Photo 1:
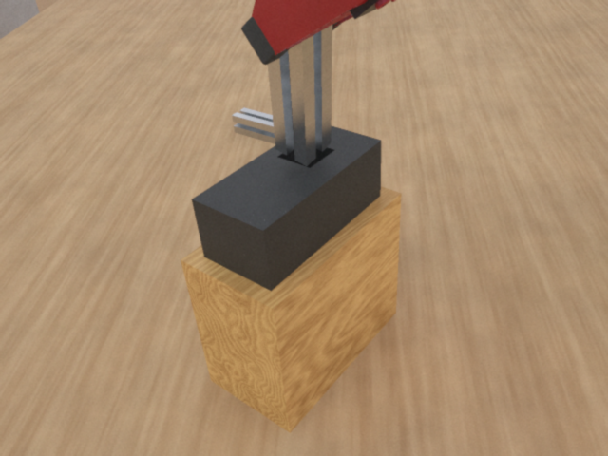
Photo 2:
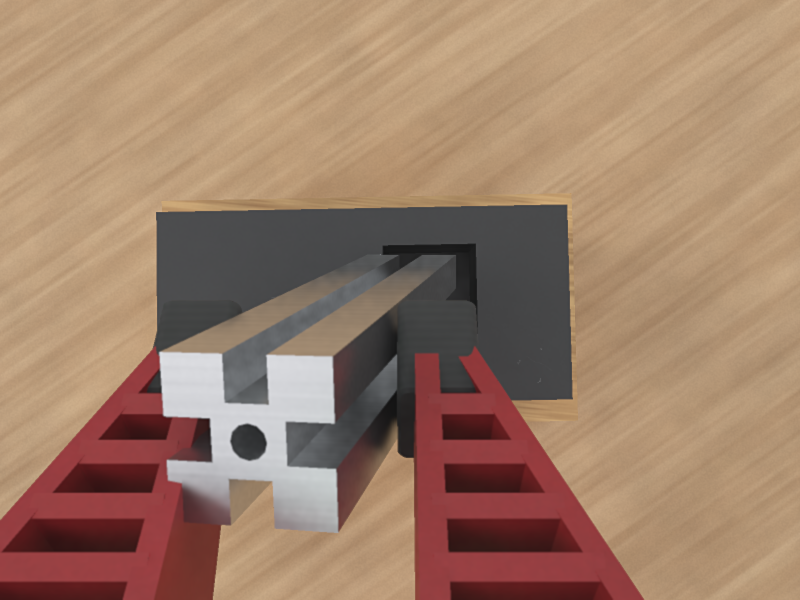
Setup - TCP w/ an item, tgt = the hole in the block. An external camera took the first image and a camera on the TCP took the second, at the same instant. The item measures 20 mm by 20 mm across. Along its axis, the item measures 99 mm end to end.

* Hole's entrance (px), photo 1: (306, 153)
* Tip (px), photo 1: (303, 146)
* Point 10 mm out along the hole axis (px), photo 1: (305, 136)
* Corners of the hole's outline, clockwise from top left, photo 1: (277, 156), (302, 139), (335, 149), (310, 168)
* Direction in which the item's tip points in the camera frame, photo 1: [0.03, 0.59, 0.80]
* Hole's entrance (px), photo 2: (430, 291)
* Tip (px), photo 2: (411, 299)
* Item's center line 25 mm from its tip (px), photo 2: (388, 319)
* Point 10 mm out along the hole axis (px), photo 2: (431, 288)
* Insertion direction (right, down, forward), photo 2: [0.00, 0.04, 1.00]
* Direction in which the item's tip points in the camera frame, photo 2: [0.20, -0.16, 0.97]
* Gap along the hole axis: 7 mm
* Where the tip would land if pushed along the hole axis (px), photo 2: (411, 300)
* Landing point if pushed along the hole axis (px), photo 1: (304, 158)
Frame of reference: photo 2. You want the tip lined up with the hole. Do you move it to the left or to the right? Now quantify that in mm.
4 mm right
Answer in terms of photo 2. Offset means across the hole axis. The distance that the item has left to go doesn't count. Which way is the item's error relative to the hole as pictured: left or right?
Left
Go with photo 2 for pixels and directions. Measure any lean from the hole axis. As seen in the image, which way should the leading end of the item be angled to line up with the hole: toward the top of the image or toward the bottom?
bottom
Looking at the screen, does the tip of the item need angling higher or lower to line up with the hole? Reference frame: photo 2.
Lower
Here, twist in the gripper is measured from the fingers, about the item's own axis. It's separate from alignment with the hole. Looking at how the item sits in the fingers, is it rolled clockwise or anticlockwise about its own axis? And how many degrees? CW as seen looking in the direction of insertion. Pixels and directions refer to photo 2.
1° anticlockwise
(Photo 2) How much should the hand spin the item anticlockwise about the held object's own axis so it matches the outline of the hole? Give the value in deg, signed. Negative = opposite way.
1
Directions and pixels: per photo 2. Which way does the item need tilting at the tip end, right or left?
Left
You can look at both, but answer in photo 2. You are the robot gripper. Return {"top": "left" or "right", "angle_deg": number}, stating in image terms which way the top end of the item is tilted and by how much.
{"top": "left", "angle_deg": 12}
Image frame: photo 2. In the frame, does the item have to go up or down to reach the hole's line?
It has to go up in the frame.
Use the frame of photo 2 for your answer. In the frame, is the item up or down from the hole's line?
It's down from the line in the frame.
